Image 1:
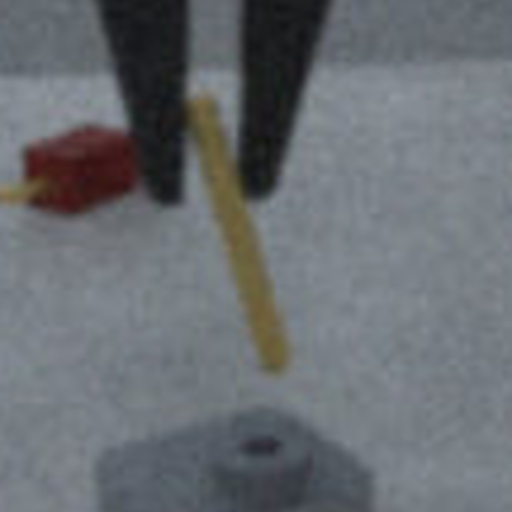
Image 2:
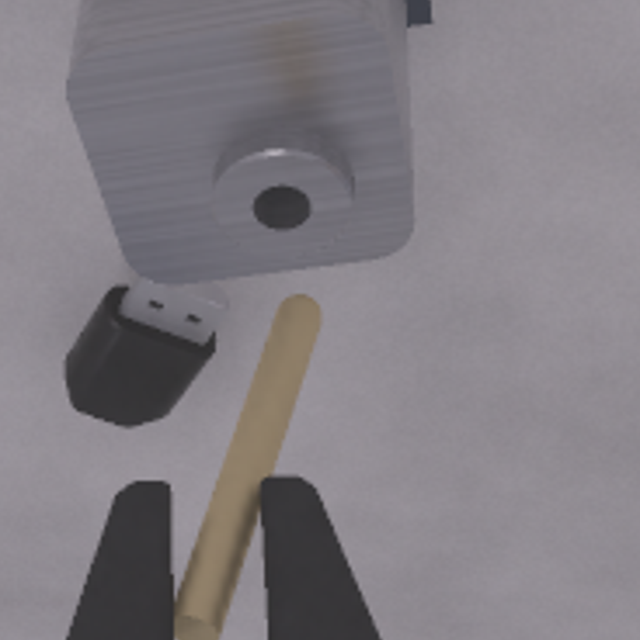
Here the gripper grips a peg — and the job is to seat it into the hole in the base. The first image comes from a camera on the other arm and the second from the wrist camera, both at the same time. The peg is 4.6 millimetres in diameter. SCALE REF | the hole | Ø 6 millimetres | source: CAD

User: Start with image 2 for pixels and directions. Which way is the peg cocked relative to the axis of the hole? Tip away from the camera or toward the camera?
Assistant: Away

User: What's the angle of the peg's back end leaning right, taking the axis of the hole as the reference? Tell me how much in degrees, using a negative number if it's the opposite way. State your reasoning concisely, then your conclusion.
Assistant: Tip at [304, 302]
30 mm back along its center line: [225, 536]
If it were straight, that would be at [299, 550]
The difference has a component of 74.9 px left
At about 11.53 px/mm, that's 74.9 / 11.53 = 6.5 mm
Its back end leans asin(6.5 / 30) = 13° that way, so its tip points right
So: -13

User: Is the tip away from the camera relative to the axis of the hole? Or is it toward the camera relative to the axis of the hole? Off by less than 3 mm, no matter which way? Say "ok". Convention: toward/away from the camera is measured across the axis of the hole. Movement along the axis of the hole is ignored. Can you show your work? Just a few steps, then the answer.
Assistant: Image 2: tip at [304, 302], hole at [282, 208]
Image 1: tip at [279, 371], hole at [262, 446]
Let g be the gap along the axis, d the offset away from image 2's camera, and s the offset to the right in image 2
s ≈ 2.4 mm
In image 2 it looks 9.0 mm out along the axis: 0.67 g + 0.74 d - 0.01 s = 9.0
In image 1 it looks 9.9 mm out along the axis: 0.91 g - 0.4 d + 0.12 s = 9.9
Solving: g = 11.4 mm, d = 1.9 mm
So: ok

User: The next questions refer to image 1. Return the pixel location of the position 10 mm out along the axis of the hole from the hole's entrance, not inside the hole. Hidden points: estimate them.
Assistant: [258, 379]

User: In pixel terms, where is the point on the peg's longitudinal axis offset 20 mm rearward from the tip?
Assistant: [239, 240]

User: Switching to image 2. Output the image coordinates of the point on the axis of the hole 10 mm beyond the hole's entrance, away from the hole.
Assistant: [280, 278]

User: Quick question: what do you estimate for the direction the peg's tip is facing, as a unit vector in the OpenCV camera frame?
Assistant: [0.27, -0.77, 0.58]

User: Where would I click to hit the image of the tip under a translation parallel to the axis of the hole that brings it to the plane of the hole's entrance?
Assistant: [305, 222]

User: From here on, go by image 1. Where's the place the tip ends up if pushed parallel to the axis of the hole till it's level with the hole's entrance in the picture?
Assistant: [283, 448]
